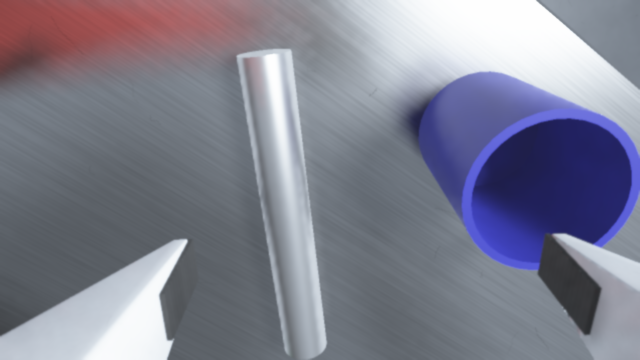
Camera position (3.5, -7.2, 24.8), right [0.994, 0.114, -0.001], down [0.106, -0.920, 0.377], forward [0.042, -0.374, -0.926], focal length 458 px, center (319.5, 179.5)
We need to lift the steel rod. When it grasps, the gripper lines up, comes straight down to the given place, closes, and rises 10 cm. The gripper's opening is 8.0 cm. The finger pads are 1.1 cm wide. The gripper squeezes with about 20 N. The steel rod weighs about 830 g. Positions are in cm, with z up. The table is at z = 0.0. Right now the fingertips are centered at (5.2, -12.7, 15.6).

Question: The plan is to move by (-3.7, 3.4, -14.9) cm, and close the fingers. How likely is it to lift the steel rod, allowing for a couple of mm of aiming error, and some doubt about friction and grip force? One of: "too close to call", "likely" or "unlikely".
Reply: unlikely
